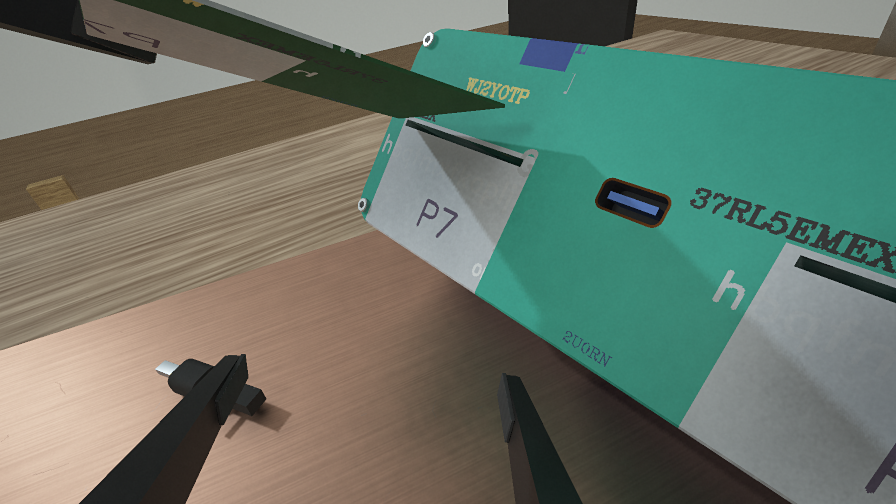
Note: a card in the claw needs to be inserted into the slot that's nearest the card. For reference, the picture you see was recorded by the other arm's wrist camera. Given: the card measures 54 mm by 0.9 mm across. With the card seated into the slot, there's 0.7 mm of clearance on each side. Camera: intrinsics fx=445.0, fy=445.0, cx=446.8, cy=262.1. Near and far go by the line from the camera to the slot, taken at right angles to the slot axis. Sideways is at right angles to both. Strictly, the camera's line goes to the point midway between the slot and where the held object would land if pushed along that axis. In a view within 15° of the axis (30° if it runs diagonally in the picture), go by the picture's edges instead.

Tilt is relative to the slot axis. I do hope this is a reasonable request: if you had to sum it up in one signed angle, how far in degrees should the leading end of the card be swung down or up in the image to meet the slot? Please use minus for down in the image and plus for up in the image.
-11.7°

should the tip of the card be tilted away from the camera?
yes

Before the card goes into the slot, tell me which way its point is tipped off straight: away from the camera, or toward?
Toward

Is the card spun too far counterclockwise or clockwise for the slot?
Counterclockwise

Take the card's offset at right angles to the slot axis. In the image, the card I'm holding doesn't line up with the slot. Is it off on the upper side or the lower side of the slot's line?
upper

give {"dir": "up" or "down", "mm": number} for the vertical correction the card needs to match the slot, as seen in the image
{"dir": "down", "mm": 5.3}

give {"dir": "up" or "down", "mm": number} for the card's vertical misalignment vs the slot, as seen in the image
{"dir": "up", "mm": 5.3}
